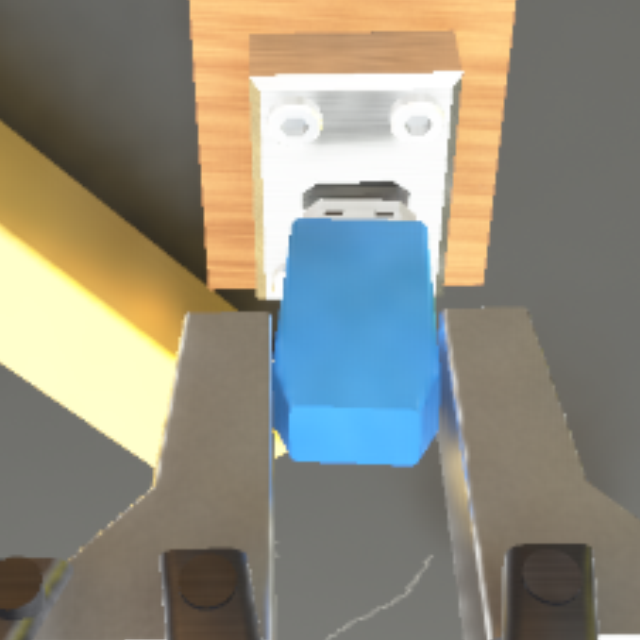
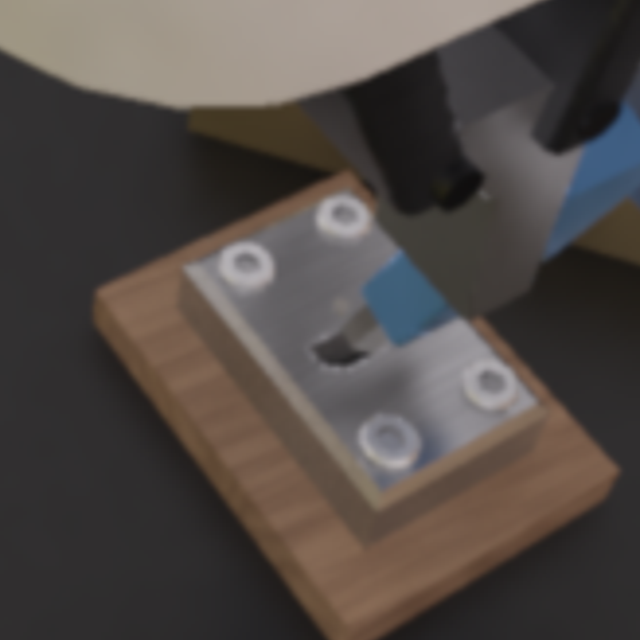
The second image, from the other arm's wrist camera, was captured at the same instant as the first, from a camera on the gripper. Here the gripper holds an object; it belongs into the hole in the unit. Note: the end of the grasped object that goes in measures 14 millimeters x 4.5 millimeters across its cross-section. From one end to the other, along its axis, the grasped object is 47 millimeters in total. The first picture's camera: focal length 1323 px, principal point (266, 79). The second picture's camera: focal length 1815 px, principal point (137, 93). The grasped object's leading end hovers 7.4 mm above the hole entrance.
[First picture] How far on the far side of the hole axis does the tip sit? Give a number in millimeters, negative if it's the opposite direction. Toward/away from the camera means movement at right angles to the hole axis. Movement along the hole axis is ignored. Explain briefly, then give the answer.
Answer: The first picture: tip at (359, 215), hole at (355, 195)
The second picture: tip at (395, 322), hole at (366, 337)
Let g be the gap along the axis, d the offset away from the first picture's camera, and s the offset to the right in the first picture
s ≈ 0.3 mm
In the first picture it looks 2.5 mm out along the axis: 0.68 g + 0.73 d = 2.5
In the second picture it looks 2.7 mm across the axis (right is positive): -0.83 d - 0.56 s = 2.7
Solving: g = 7.4 mm, d = -3.5 mm
Answer: -3.5
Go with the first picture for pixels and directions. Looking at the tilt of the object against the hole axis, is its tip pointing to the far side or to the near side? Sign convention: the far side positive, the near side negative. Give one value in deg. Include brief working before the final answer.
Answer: Tip at (359, 215)
30 mm back along its center line: (356, 340)
If it were straight, that would be at (375, 409)
The difference has a component of 58.7 px to the near side
At about 6.18 px/mm, that's 58.7 / 6.18 = 9.5 mm
Its rear end leans asin(9.5 / 30) = 18° that way, so its tip points to the far side
Answer: 18
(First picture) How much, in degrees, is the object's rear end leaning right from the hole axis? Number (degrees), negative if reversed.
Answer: -3
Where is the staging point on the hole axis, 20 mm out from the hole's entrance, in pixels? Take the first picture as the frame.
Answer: (365, 309)
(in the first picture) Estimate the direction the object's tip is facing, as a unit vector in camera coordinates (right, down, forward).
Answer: [0.08, -0.34, 0.94]
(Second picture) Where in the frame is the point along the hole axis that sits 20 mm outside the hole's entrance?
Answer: (396, 235)
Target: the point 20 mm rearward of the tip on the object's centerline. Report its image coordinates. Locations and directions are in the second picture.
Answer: (472, 256)
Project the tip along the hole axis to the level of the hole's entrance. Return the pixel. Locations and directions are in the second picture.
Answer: (383, 358)
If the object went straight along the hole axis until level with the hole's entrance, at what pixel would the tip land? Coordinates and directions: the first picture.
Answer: (356, 175)
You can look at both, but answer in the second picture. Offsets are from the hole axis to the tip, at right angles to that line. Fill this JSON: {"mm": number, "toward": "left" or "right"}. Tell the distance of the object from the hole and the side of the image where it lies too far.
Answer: {"mm": 2.7, "toward": "right"}
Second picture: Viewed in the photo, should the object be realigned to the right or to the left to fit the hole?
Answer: Left
